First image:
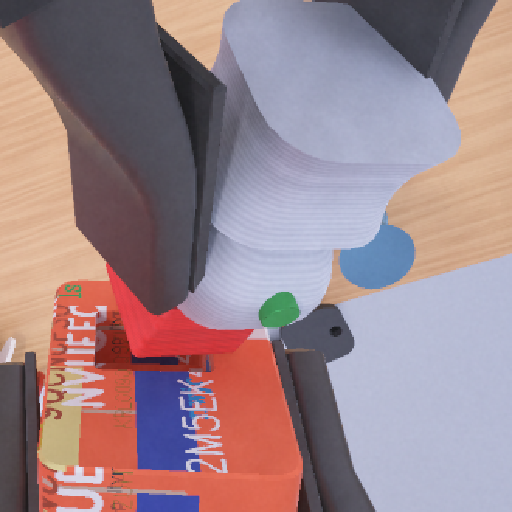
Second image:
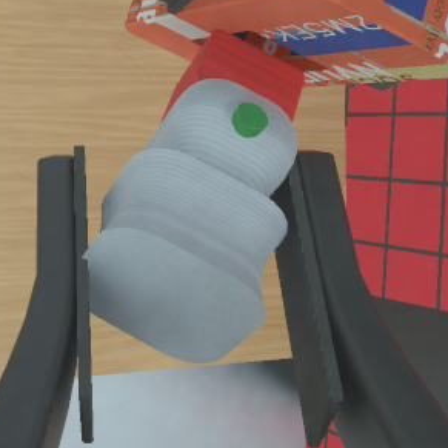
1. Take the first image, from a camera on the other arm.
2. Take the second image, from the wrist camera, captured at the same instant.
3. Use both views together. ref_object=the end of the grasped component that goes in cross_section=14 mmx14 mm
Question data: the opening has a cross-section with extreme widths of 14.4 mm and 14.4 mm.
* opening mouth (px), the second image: (257, 54)
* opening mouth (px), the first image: (152, 339)
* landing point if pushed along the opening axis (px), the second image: (247, 49)
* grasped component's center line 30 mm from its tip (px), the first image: (287, 148)
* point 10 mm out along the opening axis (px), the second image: (238, 119)
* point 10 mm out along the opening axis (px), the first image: (154, 270)
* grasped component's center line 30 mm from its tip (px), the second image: (183, 235)
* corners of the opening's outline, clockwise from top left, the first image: (95, 310), (205, 312), (215, 372), (93, 369)

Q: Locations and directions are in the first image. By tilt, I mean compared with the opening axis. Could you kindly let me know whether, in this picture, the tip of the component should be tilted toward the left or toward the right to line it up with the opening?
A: The tip should be tilted toward the right.

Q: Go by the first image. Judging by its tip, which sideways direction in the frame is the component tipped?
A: Left
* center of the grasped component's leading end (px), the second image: (239, 78)

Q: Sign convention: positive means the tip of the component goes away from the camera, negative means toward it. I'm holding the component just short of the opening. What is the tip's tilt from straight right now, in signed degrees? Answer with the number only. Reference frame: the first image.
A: 24
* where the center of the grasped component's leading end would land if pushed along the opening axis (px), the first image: (166, 339)
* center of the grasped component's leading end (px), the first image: (167, 309)
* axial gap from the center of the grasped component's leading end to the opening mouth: 4.5 mm

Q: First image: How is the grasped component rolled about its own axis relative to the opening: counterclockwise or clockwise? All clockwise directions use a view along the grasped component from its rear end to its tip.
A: counterclockwise

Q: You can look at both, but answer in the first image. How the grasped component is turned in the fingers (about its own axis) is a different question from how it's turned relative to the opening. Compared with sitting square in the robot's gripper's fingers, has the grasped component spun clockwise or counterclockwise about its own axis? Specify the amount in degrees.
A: clockwise, 22 degrees

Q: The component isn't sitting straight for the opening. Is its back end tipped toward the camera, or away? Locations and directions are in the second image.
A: Toward

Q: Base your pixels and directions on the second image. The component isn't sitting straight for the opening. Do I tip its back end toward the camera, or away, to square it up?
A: Away
